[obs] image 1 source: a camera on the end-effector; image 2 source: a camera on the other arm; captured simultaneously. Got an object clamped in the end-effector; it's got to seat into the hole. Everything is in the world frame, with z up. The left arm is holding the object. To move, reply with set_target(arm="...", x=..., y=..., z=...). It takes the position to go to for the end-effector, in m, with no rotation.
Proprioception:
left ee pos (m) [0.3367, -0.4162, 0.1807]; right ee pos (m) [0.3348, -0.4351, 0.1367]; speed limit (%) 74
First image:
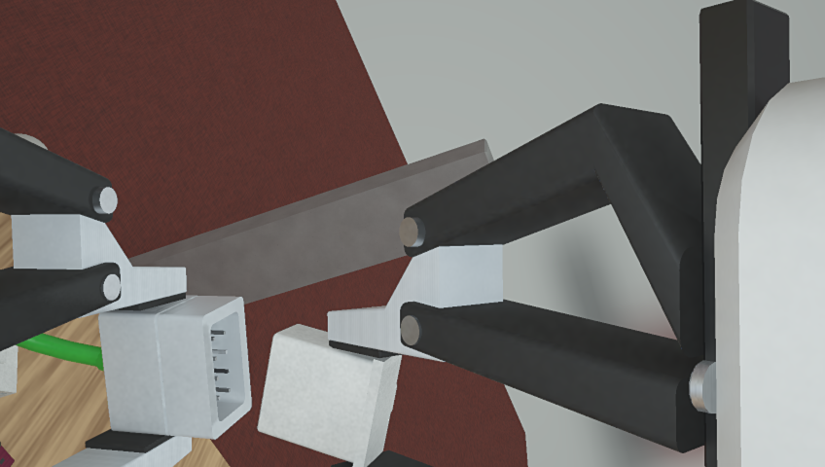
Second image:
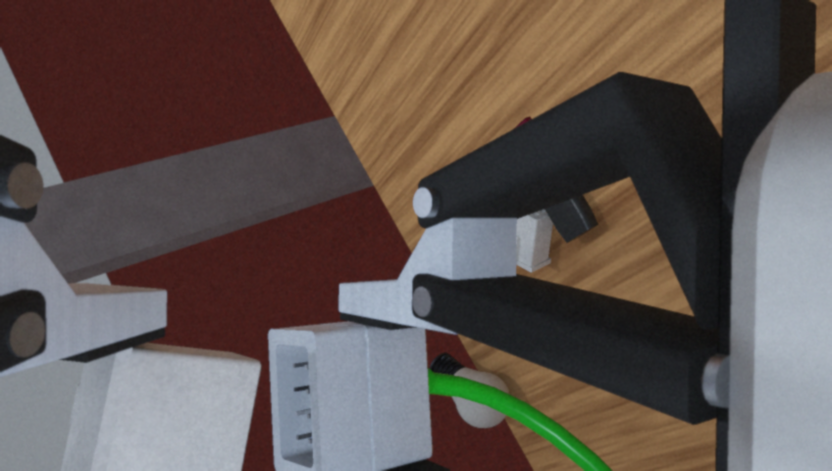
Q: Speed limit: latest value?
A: 74%
